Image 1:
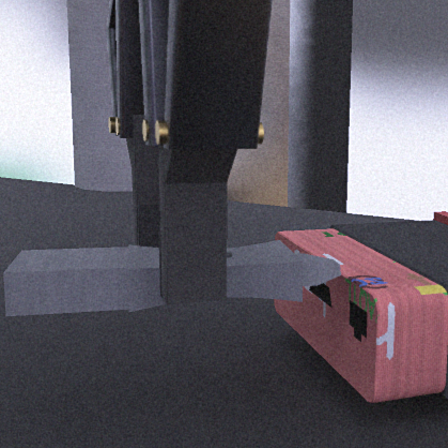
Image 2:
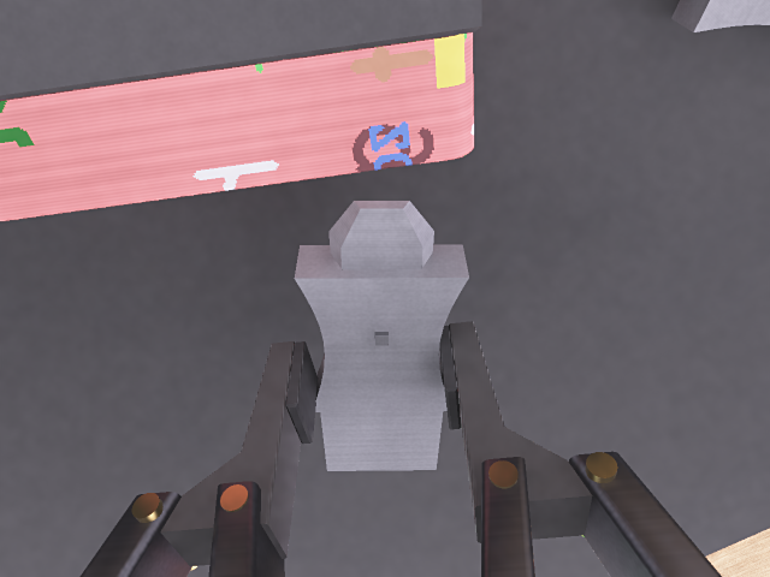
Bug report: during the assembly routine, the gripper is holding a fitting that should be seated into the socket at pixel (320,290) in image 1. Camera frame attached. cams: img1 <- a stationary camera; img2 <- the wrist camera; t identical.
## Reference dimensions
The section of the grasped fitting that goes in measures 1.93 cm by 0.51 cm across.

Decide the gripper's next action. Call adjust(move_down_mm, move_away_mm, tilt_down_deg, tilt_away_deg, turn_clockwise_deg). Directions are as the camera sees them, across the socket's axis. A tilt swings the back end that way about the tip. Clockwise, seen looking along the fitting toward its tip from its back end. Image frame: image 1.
adjust(6.1, 26.2, 2, -7, 3)
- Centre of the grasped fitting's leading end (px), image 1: [336, 266]
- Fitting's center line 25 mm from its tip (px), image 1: [239, 271]
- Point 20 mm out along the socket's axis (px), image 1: [253, 295]
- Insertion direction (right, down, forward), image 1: [0.90, -0.05, 0.43]
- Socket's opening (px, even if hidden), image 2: [248, 164]
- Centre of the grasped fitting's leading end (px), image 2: [381, 204]
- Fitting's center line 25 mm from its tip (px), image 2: [381, 311]
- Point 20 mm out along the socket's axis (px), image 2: [275, 249]
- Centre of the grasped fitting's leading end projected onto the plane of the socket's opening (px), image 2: [378, 182]
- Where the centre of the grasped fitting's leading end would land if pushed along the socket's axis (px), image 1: [351, 265]
